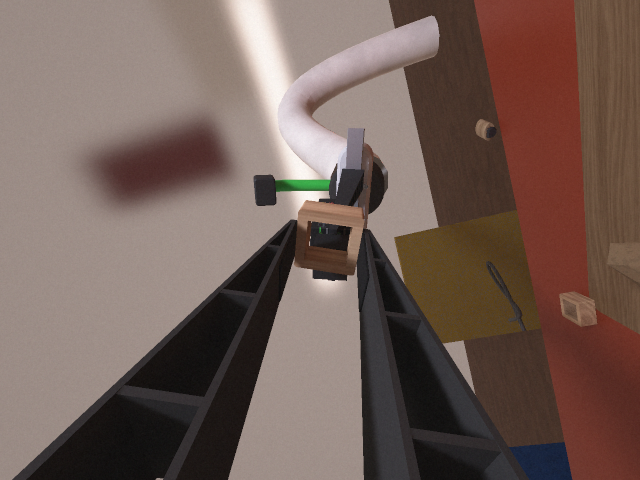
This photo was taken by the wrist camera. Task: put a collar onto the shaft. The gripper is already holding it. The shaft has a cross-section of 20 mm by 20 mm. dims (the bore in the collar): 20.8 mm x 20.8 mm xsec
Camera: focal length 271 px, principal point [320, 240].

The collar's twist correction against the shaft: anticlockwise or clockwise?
The twist correction is anticlockwise.
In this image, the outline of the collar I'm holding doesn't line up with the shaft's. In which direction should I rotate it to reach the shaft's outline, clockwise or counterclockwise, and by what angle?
Counterclockwise, 5.3°.
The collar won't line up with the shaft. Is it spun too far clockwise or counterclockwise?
It's spun 5.3° too far clockwise.
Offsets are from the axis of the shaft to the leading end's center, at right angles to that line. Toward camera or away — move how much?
21 mm away from the camera.
